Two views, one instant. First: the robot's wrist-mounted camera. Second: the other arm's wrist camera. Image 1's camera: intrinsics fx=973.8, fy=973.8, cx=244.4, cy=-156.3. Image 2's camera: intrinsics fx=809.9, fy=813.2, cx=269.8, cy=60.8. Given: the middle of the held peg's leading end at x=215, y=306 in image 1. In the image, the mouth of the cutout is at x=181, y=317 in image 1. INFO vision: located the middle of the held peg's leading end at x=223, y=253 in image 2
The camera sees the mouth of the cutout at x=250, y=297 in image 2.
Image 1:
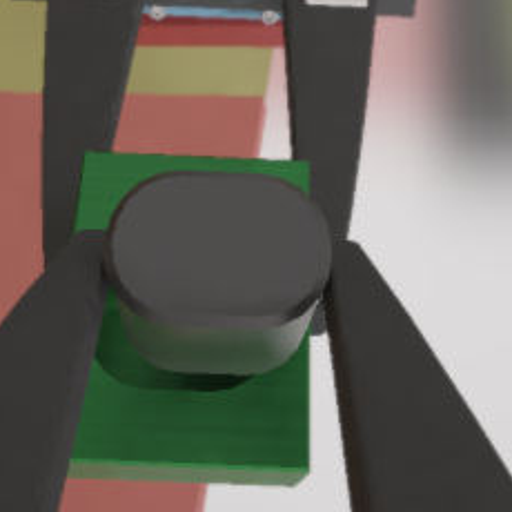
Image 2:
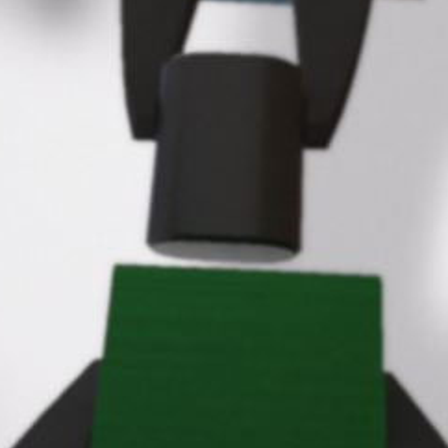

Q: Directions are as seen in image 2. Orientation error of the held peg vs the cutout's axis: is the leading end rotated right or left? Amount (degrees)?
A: 0.0°
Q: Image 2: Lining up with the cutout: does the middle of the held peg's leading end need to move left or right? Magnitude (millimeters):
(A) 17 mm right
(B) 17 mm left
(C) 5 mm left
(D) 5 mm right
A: D
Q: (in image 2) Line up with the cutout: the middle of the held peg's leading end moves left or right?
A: right
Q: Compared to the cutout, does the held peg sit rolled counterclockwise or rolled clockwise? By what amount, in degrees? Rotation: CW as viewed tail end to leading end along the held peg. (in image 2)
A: 0.0°
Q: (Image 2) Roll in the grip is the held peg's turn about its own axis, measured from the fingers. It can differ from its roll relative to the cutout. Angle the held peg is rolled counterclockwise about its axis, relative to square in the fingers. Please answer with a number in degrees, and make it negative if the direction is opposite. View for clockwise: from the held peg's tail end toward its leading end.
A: 0.0
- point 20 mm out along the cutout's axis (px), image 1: x=179, y=288
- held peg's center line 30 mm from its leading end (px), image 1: x=217, y=258
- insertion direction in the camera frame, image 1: [-0.03, 0.60, 0.80]
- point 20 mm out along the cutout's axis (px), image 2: x=255, y=189
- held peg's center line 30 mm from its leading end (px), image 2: x=232, y=102
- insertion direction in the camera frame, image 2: [-0.04, 0.90, -0.43]
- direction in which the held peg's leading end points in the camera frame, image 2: [-0.04, 0.90, -0.43]
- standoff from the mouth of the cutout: 7 mm
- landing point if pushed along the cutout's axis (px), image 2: x=220, y=295
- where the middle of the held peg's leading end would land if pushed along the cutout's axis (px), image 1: x=214, y=316
